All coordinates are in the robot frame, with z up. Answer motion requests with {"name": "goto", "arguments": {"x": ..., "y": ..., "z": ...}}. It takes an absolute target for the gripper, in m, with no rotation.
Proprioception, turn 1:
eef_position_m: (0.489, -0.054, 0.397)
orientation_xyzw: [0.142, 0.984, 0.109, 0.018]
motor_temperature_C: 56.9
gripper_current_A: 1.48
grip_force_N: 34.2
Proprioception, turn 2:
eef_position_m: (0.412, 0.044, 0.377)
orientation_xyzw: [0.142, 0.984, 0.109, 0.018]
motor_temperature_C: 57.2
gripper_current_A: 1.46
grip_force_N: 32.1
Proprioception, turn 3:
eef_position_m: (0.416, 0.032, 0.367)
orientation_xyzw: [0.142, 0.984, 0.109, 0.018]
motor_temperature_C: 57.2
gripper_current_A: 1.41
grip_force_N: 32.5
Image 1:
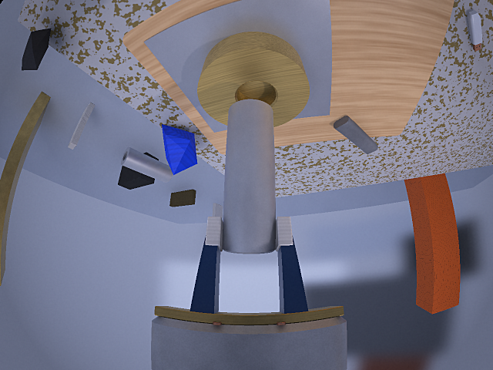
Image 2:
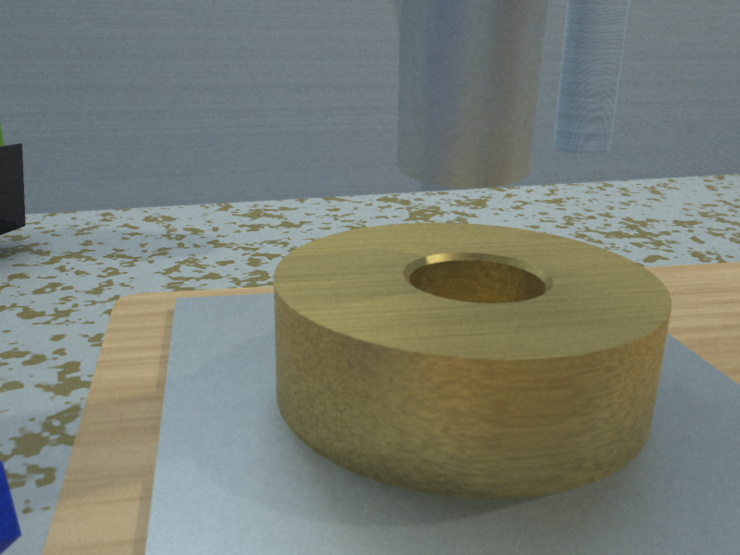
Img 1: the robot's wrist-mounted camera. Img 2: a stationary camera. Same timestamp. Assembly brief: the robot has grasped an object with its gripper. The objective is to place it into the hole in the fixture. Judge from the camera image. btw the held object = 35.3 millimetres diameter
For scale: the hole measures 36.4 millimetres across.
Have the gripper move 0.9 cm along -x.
{"name": "goto", "arguments": {"x": 0.407, "y": 0.032, "z": 0.367}}
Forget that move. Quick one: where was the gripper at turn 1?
(0.489, -0.054, 0.397)
